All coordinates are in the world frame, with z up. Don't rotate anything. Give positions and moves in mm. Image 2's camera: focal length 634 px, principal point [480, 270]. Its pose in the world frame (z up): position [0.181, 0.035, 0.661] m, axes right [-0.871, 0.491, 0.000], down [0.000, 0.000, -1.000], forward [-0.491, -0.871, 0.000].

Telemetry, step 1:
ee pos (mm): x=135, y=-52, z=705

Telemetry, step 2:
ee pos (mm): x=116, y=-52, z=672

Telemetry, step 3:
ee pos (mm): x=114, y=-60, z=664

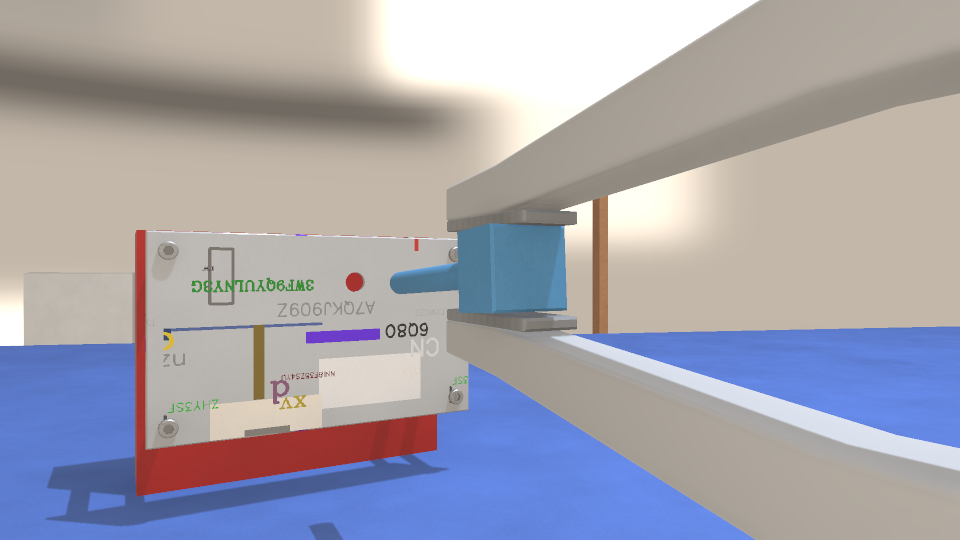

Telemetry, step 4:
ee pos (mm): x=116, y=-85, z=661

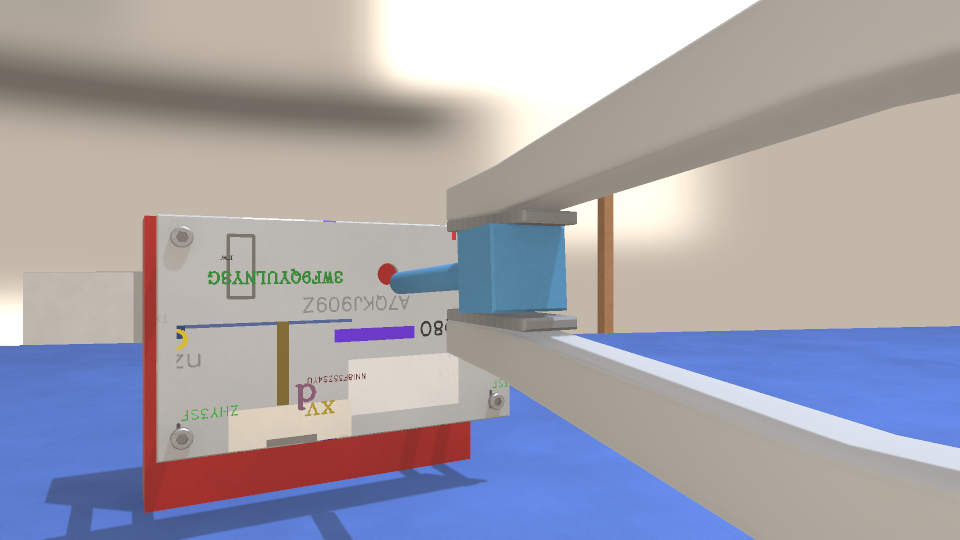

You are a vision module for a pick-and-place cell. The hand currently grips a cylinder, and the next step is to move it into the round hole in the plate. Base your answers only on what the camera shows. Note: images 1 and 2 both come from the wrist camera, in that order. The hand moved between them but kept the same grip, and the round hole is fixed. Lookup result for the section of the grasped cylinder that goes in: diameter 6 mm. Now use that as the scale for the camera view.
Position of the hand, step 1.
x=135, y=-52, z=705

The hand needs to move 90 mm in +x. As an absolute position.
x=206, y=-85, z=661
